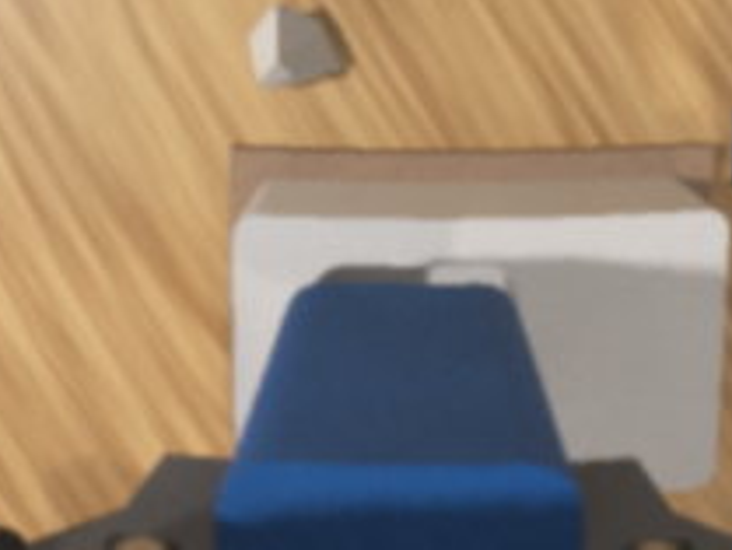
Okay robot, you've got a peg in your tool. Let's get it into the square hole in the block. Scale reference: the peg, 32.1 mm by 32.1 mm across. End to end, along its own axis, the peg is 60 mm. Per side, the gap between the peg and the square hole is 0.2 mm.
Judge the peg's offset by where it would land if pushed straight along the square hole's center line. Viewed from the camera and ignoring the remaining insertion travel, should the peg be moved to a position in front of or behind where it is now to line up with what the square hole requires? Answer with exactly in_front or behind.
behind

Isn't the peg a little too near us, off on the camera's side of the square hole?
Yes

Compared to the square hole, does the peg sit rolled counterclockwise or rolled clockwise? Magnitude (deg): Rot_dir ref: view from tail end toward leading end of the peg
0 degrees

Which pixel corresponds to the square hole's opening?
(413, 359)

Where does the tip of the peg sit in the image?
(401, 388)

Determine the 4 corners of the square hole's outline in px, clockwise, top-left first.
(310, 263), (518, 264), (513, 447), (311, 446)

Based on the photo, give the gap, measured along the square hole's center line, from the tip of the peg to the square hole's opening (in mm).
23

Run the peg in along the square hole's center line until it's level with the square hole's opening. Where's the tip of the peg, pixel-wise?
(401, 336)

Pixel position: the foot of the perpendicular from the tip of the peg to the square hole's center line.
(414, 414)

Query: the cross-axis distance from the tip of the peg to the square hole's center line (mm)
4

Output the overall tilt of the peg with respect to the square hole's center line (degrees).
0
